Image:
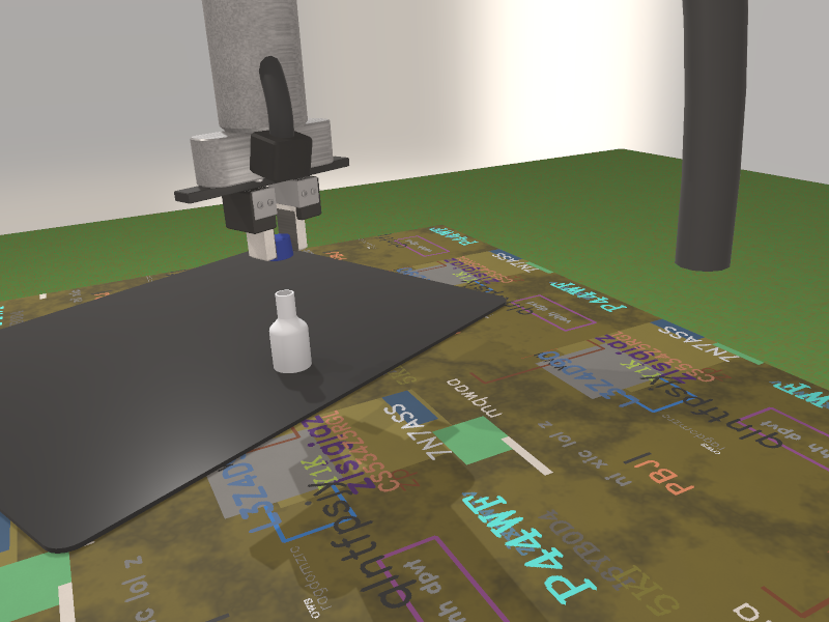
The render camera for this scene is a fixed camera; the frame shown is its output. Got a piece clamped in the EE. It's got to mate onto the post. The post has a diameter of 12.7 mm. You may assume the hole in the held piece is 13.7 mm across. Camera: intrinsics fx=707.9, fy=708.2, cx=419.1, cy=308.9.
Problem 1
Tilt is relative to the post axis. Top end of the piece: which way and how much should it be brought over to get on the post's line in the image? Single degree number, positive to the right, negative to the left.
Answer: 5°
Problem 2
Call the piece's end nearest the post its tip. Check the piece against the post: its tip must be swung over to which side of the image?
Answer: Left
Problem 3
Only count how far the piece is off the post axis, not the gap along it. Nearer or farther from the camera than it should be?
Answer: nearer
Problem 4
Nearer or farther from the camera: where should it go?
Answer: farther
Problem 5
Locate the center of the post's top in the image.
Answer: (284, 292)
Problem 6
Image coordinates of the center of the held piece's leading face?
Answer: (280, 256)
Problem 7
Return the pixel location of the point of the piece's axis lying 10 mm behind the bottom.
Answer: (277, 242)
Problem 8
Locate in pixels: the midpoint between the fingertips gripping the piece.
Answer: (278, 253)
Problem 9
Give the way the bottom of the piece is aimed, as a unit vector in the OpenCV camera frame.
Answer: [0.13, 0.91, 0.39]
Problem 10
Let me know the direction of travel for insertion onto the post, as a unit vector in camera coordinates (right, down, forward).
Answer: [0.04, 0.93, 0.37]
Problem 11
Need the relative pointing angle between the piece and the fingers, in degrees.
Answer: 5 deg
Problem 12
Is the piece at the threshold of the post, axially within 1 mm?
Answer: No
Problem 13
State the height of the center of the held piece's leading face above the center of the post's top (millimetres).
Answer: 27 mm
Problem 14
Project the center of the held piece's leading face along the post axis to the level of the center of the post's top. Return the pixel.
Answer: (284, 294)
